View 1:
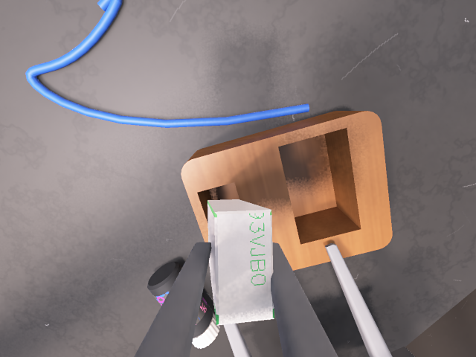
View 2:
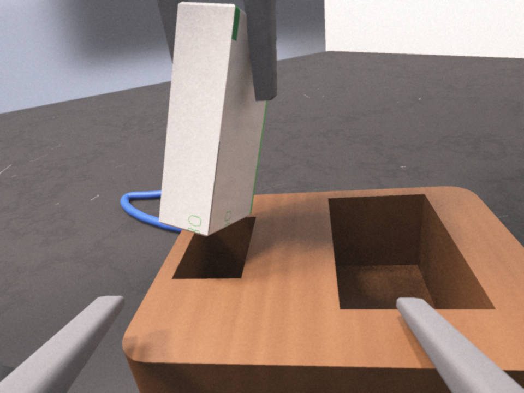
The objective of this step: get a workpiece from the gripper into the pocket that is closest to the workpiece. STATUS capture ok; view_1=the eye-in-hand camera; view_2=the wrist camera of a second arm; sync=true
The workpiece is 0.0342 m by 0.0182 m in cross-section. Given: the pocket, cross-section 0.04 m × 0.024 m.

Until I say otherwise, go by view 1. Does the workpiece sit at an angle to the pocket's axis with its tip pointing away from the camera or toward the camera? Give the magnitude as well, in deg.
Away, 19°
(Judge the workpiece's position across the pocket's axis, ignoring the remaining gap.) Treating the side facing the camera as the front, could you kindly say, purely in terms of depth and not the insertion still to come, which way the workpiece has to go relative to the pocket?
Toward the front
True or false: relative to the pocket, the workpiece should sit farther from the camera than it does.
False
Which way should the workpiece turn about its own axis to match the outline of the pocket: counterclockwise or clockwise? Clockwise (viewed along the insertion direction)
Counterclockwise
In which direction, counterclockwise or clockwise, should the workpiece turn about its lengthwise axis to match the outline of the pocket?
Counterclockwise
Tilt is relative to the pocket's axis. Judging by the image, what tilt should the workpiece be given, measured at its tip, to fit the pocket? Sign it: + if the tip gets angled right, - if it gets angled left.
6°
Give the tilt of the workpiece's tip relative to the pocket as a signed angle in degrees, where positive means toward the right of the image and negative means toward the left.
-6°
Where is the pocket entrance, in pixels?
(224, 215)
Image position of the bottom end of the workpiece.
(223, 228)
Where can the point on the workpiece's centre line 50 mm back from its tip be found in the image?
(236, 251)
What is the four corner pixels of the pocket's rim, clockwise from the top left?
(197, 192), (234, 182), (250, 238), (216, 246)
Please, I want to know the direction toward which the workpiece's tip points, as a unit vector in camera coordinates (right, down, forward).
[-0.16, 0.04, 0.99]
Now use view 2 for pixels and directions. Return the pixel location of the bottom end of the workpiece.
(209, 219)
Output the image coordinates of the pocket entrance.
(218, 244)
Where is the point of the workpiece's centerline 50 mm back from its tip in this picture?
(226, 75)
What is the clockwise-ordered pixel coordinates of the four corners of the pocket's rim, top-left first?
(201, 218), (256, 216), (241, 278), (171, 279)
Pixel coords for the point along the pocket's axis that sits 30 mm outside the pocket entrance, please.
(204, 171)
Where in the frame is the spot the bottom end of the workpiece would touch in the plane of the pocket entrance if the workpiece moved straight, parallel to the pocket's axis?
(214, 247)
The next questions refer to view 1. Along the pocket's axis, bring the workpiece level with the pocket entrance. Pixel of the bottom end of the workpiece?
(224, 219)
